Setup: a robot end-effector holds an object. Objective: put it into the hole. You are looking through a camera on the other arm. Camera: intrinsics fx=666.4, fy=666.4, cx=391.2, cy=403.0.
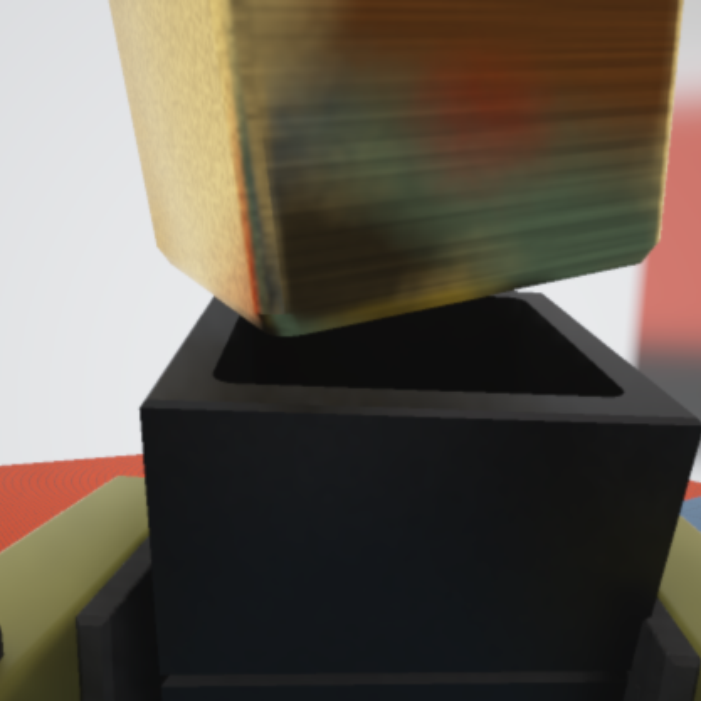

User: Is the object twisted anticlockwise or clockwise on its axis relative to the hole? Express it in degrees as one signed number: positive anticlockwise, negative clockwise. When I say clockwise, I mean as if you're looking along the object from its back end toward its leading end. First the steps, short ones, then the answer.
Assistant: Across its leading end, its midline runs from x=207, y=290 to x=524, y=237
Matched to the hole, that would run from x=204, y=274 to x=558, y=248
So it's rolled about 24° anticlockwise
Answer: 24

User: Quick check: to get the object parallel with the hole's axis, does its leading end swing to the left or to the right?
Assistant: left

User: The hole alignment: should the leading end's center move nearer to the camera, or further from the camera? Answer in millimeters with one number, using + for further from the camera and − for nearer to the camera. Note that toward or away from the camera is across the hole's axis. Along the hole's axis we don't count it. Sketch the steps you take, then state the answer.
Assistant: Leading end at x=384, y=261, hole at x=405, y=329
Gap along the axis ≈ 6.8 mm
Pushed straight in, it lands at x=378, y=344
Its miss has a component of 16.9 px nearer to the camera
Scale that way ≈ 3.39 px/mm
Offset = 16.9 / 3.39 = 5.0 mm
Answer: 5.0

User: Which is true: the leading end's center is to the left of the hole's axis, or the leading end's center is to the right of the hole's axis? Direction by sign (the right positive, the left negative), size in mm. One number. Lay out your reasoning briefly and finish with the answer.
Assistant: Leading end at x=384, y=261, hole at x=405, y=329
Gap along the axis ≈ 6.8 mm
Pushed straight in, it lands at x=378, y=344
Its miss has a component of 25.7 px to the left
Scale that way ≈ 11.69 px/mm
Offset = 25.7 / 11.69 = 2.2 mm
Answer: -2.2

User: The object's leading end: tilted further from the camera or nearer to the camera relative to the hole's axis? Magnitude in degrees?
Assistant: further, 1°

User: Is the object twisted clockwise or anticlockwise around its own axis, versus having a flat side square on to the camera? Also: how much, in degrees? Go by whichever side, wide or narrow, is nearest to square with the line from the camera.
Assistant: anticlockwise, 27°

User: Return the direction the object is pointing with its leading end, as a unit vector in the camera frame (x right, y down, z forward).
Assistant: [0.06, 0.92, 0.40]
